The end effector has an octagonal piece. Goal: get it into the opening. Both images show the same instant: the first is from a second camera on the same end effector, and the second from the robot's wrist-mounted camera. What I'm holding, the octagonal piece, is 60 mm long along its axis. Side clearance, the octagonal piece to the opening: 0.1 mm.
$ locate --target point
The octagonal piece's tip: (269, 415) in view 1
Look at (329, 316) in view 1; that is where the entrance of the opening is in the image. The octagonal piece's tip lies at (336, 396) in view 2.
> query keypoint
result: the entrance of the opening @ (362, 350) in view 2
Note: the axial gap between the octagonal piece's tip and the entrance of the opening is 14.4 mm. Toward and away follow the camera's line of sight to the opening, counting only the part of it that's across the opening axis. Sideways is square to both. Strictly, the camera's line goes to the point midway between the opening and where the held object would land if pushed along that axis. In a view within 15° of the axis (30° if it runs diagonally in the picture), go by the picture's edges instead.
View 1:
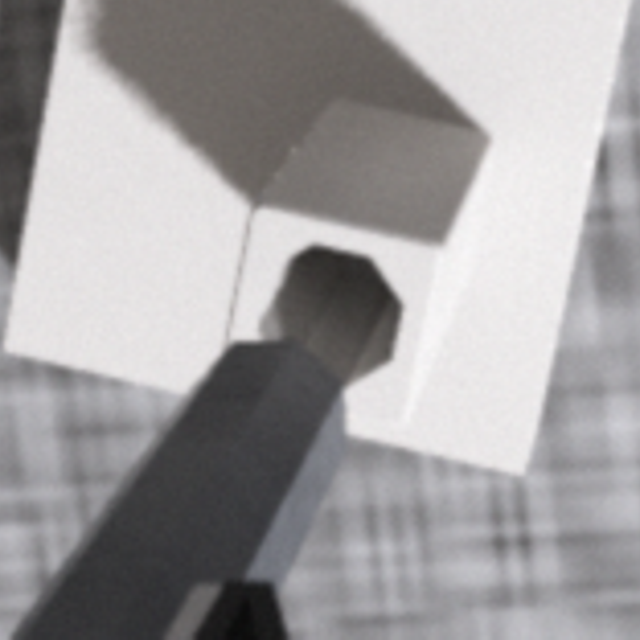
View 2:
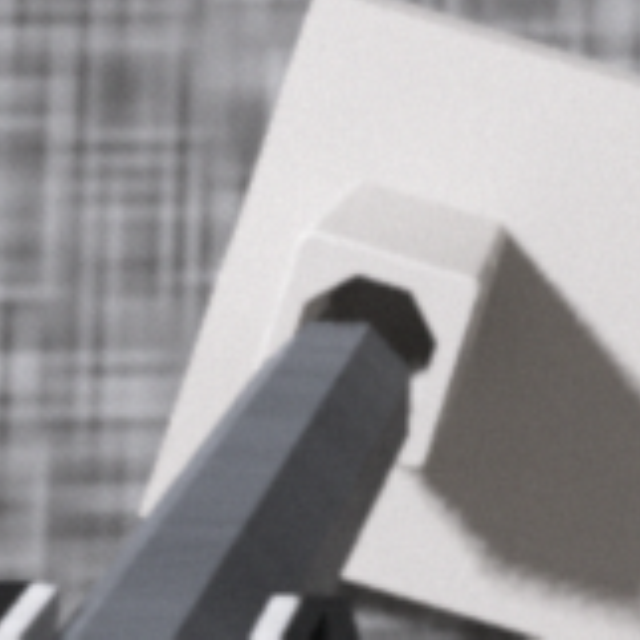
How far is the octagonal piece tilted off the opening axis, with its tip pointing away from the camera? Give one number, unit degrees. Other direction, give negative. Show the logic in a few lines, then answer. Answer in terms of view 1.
If it were straight, the octagonal piece would be seen about 33° from end-on
It's seen about 26° from end-on
Its back end leans 33 - 26 = 7° toward the camera, so its tip points away from the camera
=> 7
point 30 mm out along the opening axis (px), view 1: (205, 535)
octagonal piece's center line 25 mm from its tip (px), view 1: (164, 594)
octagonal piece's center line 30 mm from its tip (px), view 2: (208, 607)
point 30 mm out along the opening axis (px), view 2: (284, 475)
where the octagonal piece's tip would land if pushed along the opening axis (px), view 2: (368, 344)
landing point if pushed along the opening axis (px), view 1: (322, 322)
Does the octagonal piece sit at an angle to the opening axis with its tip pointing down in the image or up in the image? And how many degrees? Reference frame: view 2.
up, 6°
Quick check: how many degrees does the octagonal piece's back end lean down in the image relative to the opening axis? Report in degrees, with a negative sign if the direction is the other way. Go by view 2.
6
